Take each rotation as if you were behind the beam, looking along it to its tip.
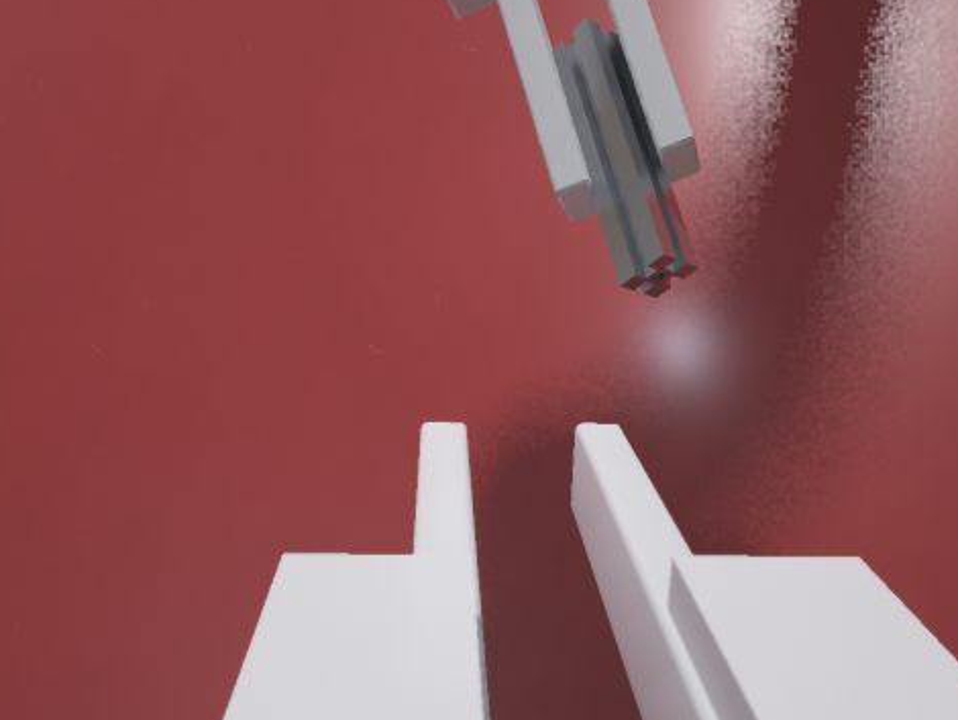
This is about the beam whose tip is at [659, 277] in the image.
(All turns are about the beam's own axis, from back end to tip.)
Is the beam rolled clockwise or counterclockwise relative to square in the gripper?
Clockwise
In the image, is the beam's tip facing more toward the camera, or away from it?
Toward
